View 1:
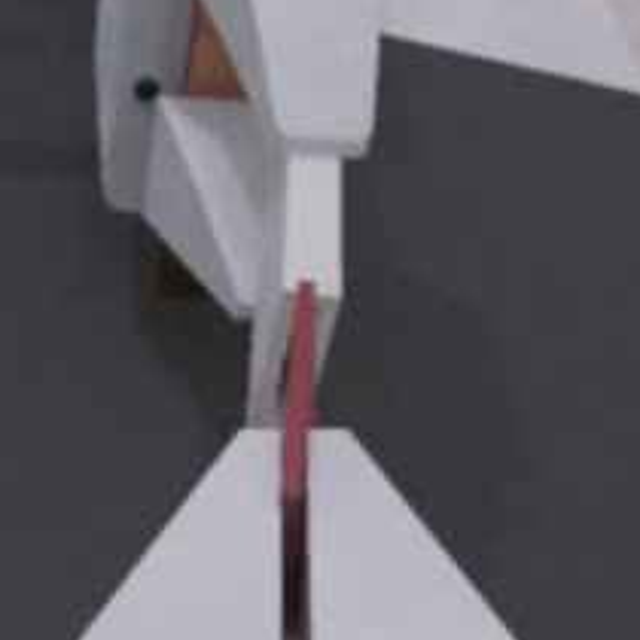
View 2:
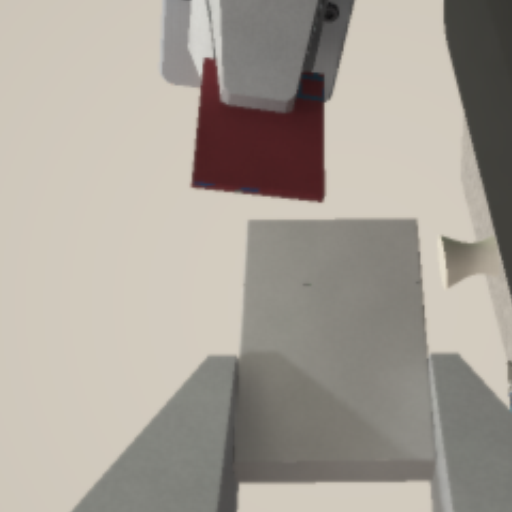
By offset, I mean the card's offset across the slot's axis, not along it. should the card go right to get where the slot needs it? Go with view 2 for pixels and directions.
yes
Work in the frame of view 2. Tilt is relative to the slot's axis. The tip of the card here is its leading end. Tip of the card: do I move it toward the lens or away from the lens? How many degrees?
Toward the lens, 2°
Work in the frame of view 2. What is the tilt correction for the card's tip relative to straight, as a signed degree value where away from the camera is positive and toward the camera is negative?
-2°
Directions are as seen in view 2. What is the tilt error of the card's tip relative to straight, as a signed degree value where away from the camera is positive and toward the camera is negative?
+2°
